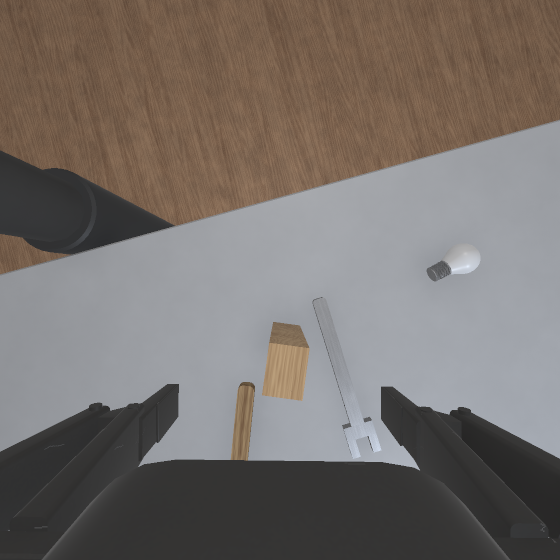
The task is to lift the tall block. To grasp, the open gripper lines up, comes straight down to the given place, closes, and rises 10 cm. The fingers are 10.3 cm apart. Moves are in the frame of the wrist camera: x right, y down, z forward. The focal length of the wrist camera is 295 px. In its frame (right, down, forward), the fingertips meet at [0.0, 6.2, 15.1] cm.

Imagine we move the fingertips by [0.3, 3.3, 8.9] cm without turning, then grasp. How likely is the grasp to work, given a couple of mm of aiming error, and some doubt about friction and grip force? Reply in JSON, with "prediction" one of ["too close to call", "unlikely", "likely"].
{"prediction": "unlikely"}

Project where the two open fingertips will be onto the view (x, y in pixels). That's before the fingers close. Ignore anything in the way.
[220, 396] and [347, 397]

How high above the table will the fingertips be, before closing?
9.0 cm

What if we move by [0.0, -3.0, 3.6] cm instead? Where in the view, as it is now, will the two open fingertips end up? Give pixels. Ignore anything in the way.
[198, 330] and [361, 331]

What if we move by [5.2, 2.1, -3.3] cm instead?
[281, 485] and [540, 488]
